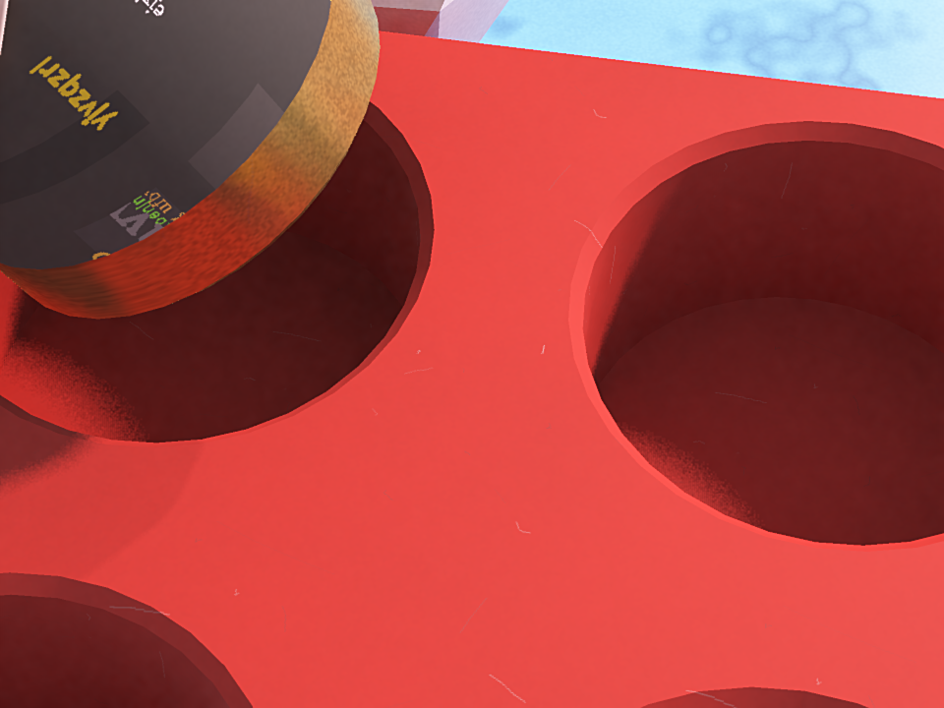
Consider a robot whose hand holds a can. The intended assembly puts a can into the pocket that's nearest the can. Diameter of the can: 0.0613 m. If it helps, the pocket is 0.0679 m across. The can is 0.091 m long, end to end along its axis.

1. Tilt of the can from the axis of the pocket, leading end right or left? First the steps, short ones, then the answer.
Leading end at (191, 134)
20 mm back along its center line: (101, 41)
If it were straight, that would be at (171, 28)
The difference has a component of 71.0 px left
At about 7.92 px/mm, that's 71.0 / 7.92 = 9.0 mm
Its top leans asin(9.0 / 20) = 27° that way, so its leading end points right
So: Right
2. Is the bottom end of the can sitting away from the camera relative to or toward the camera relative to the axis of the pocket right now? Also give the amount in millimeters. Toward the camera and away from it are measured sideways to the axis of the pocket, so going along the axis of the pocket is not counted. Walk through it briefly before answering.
Leading end at (191, 134), pocket at (177, 231)
Gap along the axis ≈ 14.4 mm
Pushed straight in, it lands at (204, 203)
Its miss has a component of 22.7 px away from the camera
Scale that way ≈ 5.42 px/mm
Offset = 22.7 / 5.42 = 4.2 mm
So: Away, 4.2 mm
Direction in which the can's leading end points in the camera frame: [0.47, 0.51, 0.72]
